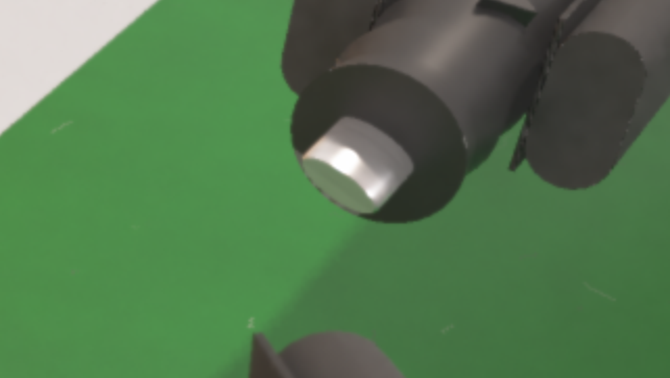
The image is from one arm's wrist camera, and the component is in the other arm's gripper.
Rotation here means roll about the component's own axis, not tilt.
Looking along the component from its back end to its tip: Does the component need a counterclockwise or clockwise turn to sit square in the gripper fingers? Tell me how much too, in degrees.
clockwise, 20°
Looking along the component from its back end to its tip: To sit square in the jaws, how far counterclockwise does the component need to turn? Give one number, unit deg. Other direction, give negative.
-20
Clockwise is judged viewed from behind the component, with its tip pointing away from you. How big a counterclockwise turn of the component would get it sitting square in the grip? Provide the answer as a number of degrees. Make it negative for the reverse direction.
-20
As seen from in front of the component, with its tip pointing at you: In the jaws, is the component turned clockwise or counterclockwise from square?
clockwise
